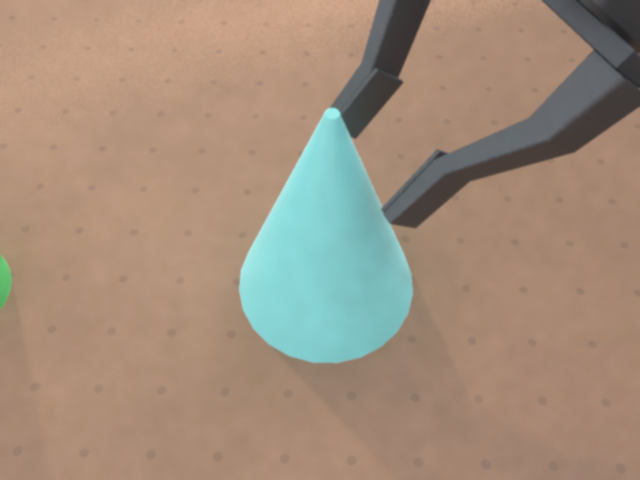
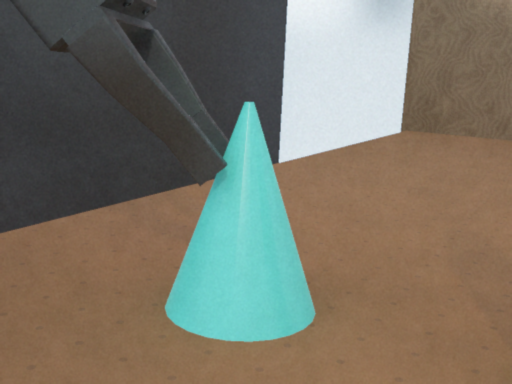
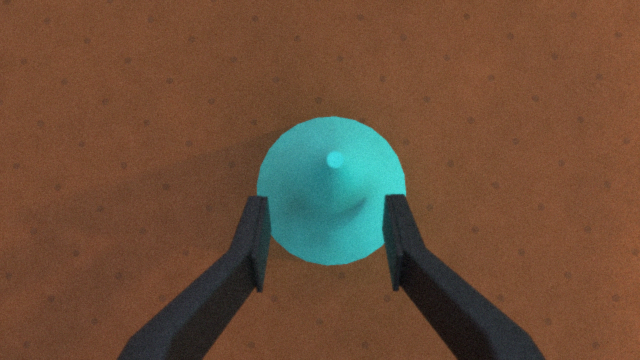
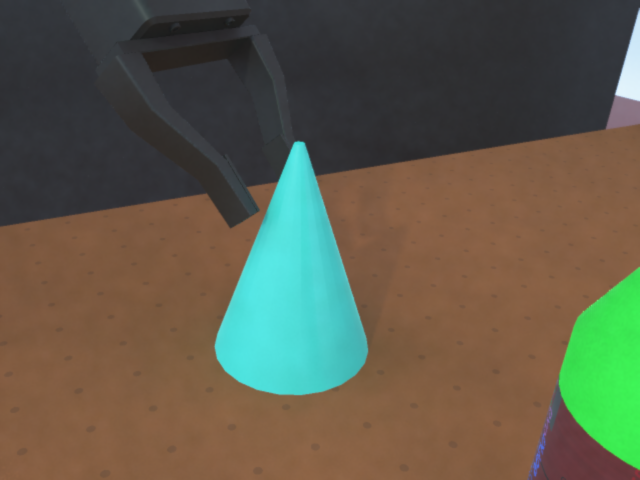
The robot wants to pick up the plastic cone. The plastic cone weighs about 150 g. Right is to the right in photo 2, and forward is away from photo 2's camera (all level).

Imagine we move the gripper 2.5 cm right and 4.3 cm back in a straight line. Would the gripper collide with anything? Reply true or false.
true
